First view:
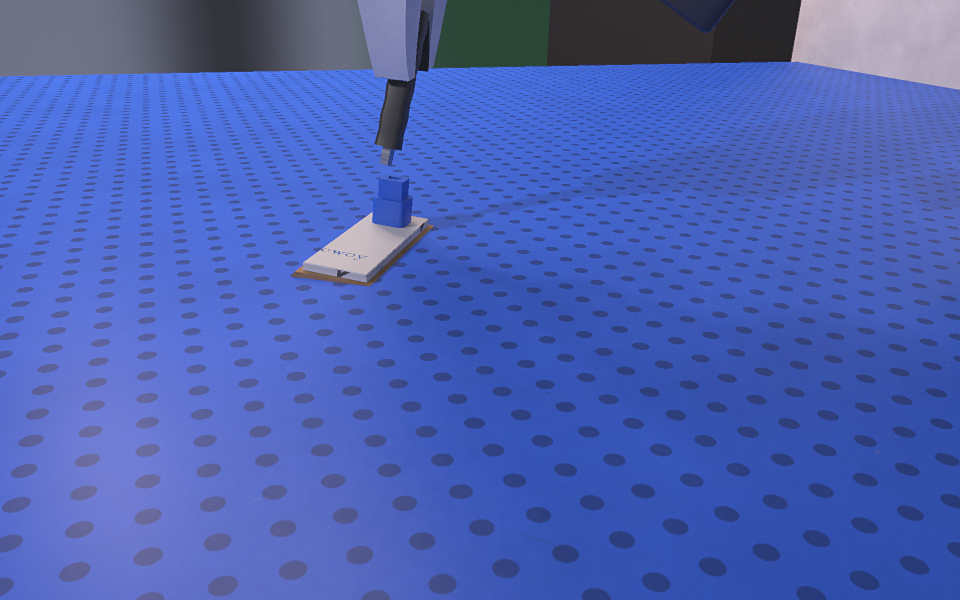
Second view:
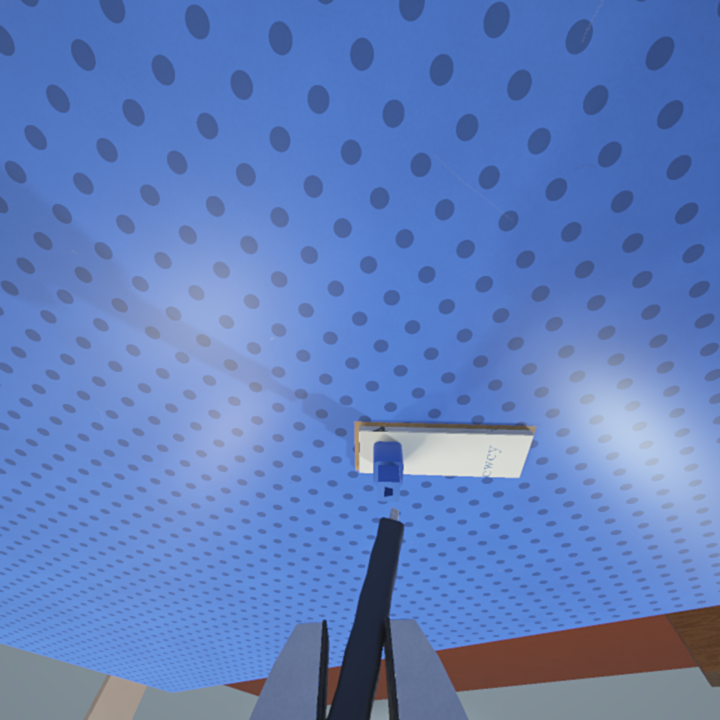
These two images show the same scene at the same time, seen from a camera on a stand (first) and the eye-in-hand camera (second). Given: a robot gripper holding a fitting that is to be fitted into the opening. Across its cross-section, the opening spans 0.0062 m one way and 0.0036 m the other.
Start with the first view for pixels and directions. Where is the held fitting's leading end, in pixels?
(384, 164)

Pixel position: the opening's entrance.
(394, 178)

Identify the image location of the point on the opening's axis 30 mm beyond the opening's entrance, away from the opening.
(398, 108)

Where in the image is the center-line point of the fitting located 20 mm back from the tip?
(394, 117)

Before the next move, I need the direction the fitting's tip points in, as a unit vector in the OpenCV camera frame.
[-0.23, 0.95, 0.19]

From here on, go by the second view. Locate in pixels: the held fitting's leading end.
(395, 512)

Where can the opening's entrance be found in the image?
(388, 492)

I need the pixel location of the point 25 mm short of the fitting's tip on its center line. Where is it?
(380, 580)

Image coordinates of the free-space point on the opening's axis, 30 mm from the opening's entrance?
(392, 576)

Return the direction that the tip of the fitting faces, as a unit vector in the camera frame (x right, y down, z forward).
[0.28, -0.39, 0.88]

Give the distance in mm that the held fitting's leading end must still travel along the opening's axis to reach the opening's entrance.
6 mm

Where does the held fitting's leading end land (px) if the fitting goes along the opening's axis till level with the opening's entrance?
(394, 498)

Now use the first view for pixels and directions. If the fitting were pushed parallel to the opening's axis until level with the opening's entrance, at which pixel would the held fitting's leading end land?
(383, 177)

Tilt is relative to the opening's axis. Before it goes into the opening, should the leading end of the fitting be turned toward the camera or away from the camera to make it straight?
away

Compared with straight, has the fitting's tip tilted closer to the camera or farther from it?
Closer to the camera.

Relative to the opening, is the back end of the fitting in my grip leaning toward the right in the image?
Yes

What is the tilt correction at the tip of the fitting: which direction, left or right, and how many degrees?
Right, 9°
